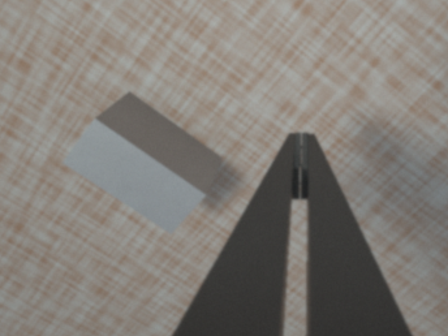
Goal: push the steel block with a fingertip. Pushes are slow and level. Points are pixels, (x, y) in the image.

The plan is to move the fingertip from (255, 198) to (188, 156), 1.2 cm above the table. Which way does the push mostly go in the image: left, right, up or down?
left

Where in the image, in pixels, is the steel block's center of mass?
(149, 159)

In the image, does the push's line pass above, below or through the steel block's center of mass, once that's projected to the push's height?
Above it

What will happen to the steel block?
It slides, and turns counterclockwise by about 20° (seen from above).
